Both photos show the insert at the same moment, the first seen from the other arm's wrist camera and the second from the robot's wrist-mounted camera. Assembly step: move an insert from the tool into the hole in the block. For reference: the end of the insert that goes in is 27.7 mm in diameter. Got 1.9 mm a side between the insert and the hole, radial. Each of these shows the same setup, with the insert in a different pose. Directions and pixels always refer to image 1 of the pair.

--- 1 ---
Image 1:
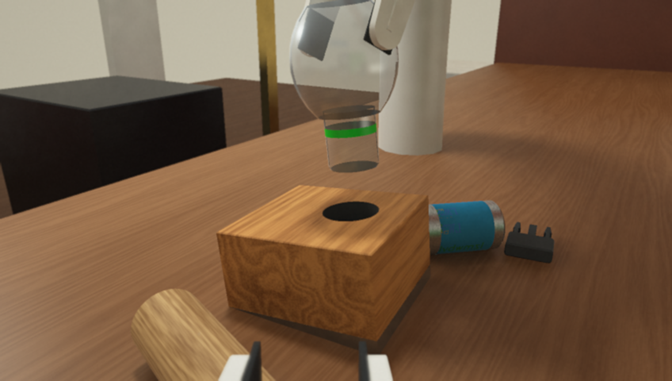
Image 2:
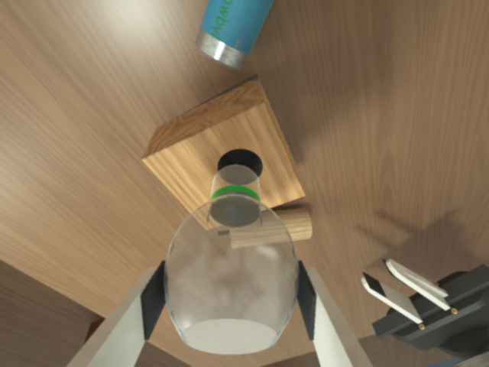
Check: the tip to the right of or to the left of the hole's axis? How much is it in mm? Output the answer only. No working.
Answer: 4 mm right
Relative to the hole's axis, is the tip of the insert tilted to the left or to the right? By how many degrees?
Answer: 1° right

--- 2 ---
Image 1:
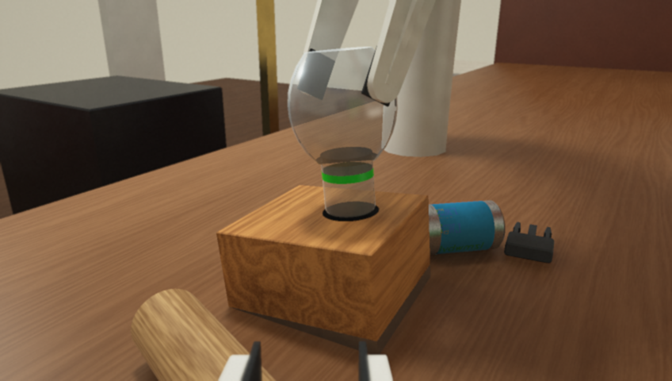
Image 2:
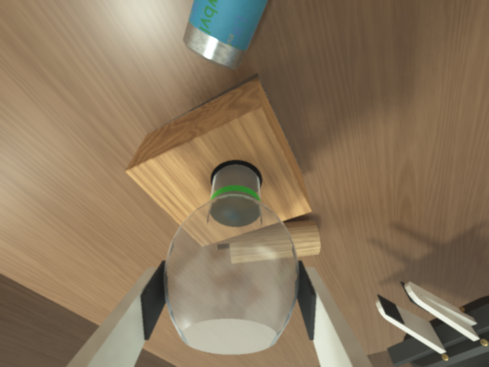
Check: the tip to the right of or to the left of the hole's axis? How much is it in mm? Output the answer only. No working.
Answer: 0 mm
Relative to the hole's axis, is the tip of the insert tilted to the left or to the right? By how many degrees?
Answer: 0°

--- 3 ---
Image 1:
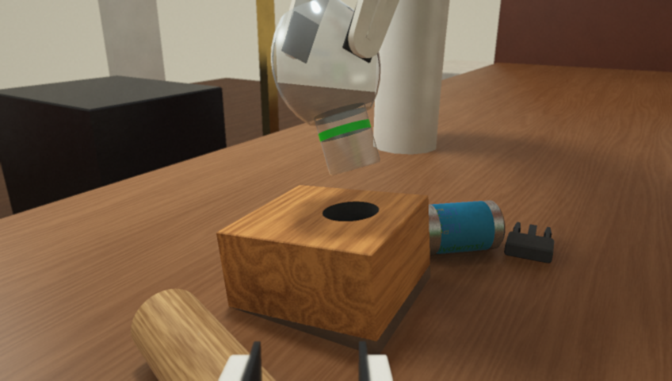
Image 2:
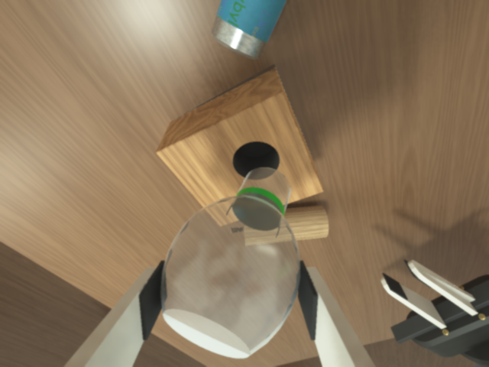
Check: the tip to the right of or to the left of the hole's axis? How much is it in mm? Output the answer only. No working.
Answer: 4 mm right
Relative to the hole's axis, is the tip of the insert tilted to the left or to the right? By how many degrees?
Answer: 12° right
